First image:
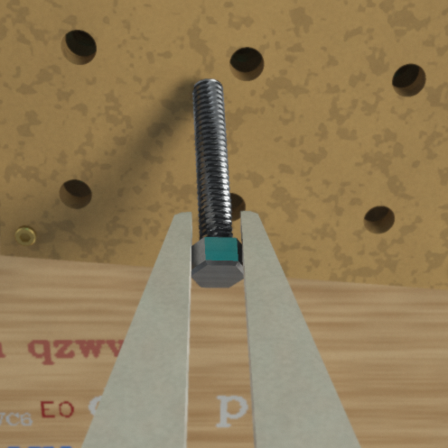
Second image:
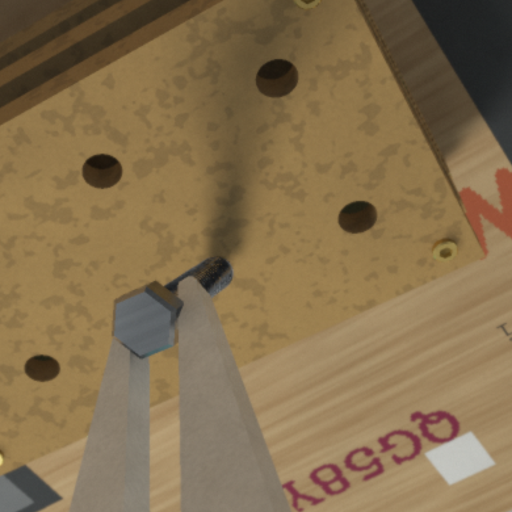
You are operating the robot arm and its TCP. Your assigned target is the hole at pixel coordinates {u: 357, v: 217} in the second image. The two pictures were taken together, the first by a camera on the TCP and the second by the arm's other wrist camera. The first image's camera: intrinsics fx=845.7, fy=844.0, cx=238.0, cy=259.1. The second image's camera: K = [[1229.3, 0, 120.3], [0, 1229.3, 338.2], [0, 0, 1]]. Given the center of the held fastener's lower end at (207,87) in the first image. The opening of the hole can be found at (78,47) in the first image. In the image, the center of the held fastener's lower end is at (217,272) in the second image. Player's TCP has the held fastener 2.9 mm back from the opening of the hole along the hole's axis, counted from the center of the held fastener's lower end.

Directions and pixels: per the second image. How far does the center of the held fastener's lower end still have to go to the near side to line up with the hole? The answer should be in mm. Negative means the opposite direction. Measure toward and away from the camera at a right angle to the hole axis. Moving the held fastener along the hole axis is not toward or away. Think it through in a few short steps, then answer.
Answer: The second image: tip at (217,272), hole at (357,217)
The first image: tip at (207,87), hole at (78,47)
Let g be the gap along the axis, d the offset away from the second image's camera, and s the offset to the right in the second image
s ≈ -25.1 mm
In the second image it looks 2.0 mm out along the axis: 0.59 g + 0.8 d + 0.08 s = 2.0
In the first image it looks -4.6 mm out along the axis: 0.29 g - 0.95 d + 0.11 s = -4.6
Solving: g = 2.9 mm, d = 2.8 mm
Answer: 2.8
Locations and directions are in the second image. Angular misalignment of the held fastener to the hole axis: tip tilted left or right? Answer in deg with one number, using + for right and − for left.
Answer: 14
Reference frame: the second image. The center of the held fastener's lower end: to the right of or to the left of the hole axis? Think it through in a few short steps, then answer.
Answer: Tip at (217,272), hole at (357,217)
Gap along the axis ≈ 2.9 mm
Pushed straight in, it lands at (216,262)
Its miss has a component of 147.7 px left
Scale that way ≈ 5.89 px/mm
Offset = 147.7 / 5.89 = 25.1 mm
Answer: left
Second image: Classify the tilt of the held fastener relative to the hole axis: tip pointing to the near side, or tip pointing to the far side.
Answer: far side
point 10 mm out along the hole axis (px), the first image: (71,62)
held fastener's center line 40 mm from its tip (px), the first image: (218,272)
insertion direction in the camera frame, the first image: [-0.04, -0.48, 0.88]
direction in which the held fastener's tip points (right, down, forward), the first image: [-0.06, -0.88, 0.48]
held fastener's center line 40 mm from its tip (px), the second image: (144,322)
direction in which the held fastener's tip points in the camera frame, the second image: [0.33, -0.23, 0.91]
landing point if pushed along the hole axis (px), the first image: (207,83)
